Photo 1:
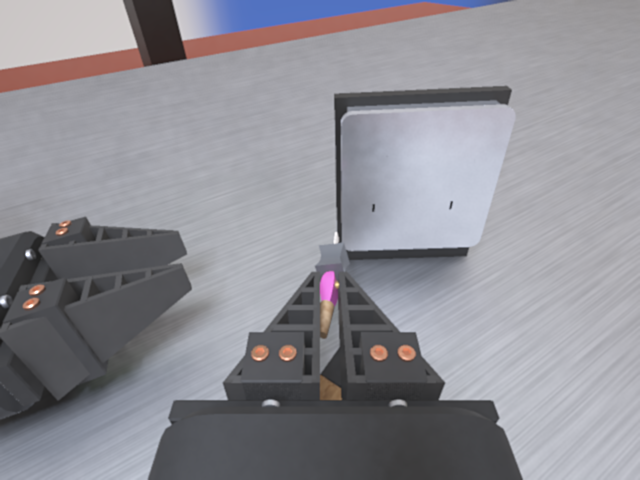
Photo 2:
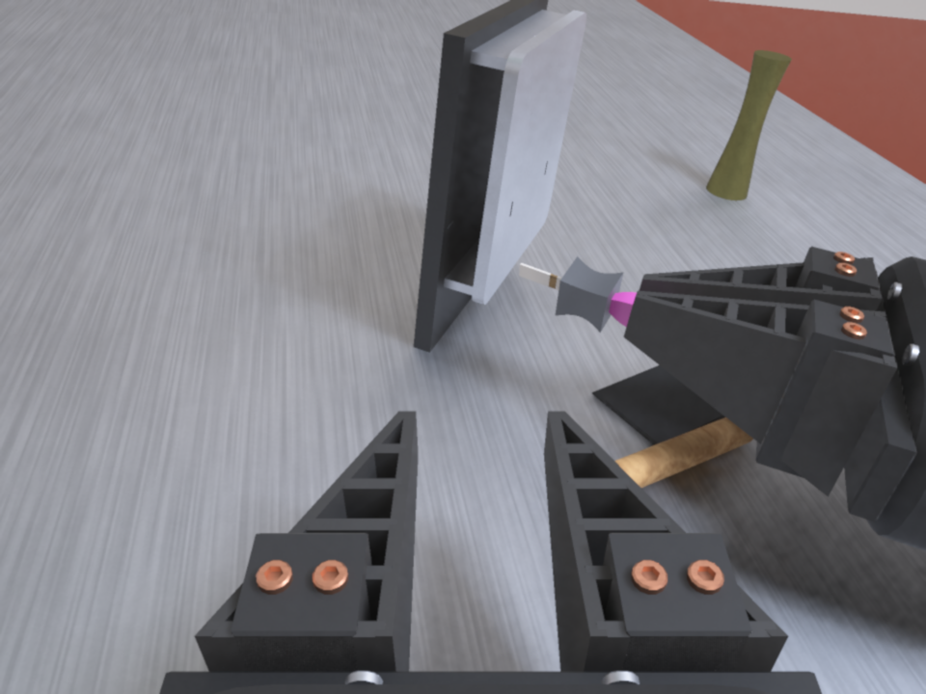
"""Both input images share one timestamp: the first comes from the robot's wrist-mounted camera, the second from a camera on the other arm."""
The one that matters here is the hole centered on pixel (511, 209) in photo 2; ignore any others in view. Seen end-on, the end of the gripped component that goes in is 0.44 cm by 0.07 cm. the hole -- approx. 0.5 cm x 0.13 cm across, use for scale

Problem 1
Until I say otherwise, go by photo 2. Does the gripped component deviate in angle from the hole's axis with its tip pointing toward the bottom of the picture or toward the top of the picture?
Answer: up
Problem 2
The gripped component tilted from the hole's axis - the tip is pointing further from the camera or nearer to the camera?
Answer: further
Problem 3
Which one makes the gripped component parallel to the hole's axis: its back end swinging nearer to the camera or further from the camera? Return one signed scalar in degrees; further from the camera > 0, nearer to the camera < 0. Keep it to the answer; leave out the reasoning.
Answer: +6
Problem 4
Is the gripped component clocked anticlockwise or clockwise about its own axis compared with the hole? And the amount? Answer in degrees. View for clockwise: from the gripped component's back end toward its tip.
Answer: Can't tell exactly from this view: somewhere between 4 degrees clockwise and 25 degrees anticlockwise. I'd look again from closer, or from another side.
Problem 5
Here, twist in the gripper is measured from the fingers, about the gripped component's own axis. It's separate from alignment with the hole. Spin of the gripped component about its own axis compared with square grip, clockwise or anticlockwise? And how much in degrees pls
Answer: Unclear from this view: probably between 4 degrees anticlockwise and 33 degrees anticlockwise. I'd look again from closer, or from another side.
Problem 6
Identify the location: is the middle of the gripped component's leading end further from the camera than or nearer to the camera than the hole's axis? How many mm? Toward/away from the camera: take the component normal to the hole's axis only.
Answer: 12.7 mm nearer
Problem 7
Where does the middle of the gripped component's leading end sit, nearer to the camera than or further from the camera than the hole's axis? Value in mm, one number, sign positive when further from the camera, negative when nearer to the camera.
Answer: -12.7
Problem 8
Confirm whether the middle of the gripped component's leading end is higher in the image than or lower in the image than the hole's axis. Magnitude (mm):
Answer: 16.3 mm lower
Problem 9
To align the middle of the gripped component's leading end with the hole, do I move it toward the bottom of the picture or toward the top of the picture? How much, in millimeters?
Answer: 16.3 mm up
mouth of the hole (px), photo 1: (373,208)
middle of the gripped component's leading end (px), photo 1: (337,235)
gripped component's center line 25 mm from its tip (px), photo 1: (332,270)
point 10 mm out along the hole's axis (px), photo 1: (375,219)
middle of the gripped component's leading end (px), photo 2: (519,269)
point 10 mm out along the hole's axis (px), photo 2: (542,217)
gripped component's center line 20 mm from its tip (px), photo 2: (584,292)
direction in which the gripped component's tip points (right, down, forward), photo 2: [-0.88, -0.36, 0.32]
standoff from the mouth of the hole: 10.1 mm
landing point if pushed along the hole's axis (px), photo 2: (487,259)
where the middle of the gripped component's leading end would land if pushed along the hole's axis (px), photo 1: (336,223)
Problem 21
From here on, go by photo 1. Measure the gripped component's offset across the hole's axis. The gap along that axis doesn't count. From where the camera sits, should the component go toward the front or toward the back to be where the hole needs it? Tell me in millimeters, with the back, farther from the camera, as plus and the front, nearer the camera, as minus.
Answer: -6.4 mm
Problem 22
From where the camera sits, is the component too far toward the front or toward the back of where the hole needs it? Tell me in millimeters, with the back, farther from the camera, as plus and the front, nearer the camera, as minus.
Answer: +6.4 mm
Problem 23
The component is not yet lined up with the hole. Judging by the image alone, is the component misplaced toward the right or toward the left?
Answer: Toward the left
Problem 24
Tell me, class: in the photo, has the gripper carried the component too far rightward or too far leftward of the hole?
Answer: It has carried it too far leftward.
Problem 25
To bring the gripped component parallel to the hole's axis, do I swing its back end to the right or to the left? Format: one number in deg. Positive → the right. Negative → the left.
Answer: +7
